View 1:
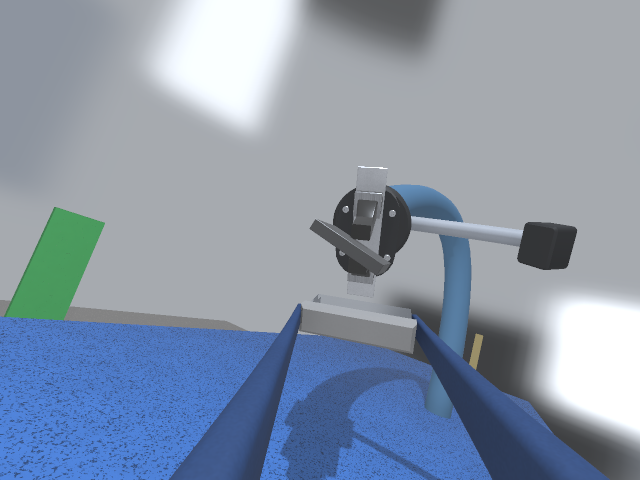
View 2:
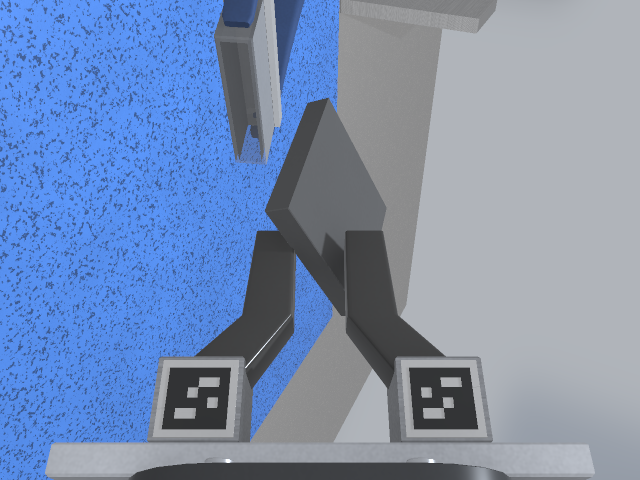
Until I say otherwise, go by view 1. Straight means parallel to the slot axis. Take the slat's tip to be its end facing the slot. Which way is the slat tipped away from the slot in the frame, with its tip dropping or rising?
rising
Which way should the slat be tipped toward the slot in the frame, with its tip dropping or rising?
dropping
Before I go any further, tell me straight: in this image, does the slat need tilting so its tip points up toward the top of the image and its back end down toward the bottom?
No
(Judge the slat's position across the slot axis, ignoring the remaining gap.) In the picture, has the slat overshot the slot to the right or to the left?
It has overshot to the left.
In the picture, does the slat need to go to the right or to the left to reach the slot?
It needs to go to the right.
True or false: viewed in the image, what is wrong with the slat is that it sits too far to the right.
False
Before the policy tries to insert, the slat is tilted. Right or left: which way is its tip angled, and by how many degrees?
Left, 3 degrees
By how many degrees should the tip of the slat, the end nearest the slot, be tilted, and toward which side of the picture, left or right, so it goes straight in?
3° to the right
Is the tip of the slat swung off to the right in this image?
No.
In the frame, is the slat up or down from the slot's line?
It's up from the line in the frame.
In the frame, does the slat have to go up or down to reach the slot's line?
It has to go down in the frame.
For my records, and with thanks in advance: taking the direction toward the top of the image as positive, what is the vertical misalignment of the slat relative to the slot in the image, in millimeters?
+30.3 mm
